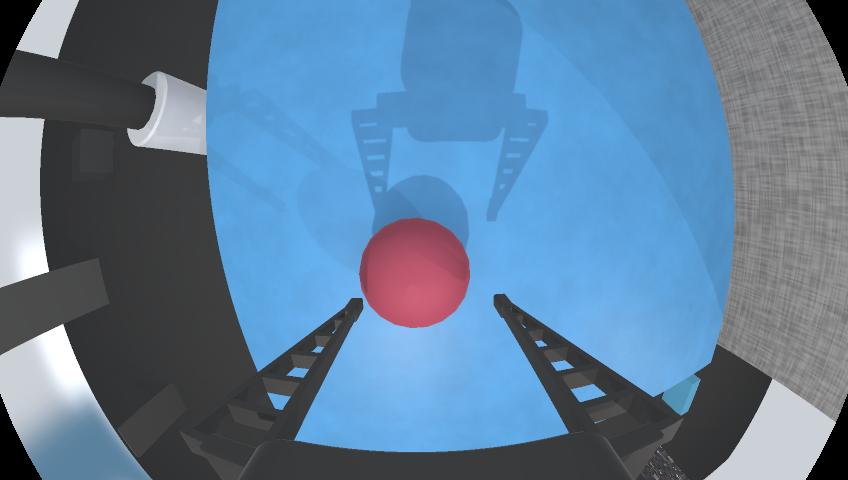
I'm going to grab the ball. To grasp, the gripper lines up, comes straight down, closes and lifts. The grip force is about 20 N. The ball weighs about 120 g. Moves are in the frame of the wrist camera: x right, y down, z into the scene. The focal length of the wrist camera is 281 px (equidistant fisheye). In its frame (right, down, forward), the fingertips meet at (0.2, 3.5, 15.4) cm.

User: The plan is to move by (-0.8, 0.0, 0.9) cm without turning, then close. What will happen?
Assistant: It slips out of the fingers as they lift.
